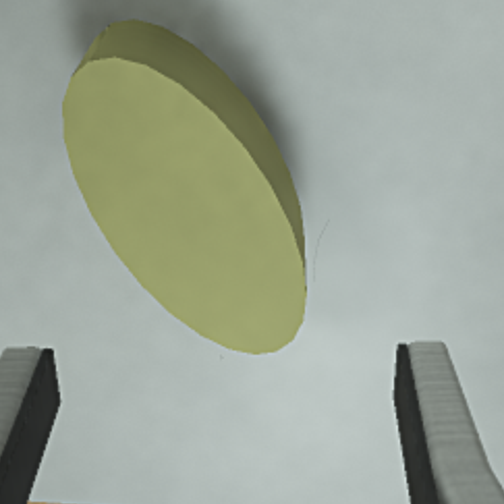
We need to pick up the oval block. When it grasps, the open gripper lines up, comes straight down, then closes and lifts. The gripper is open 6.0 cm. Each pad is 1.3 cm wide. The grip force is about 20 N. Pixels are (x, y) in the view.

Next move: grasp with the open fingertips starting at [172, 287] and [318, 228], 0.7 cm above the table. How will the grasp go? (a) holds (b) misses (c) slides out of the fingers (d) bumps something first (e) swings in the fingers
a
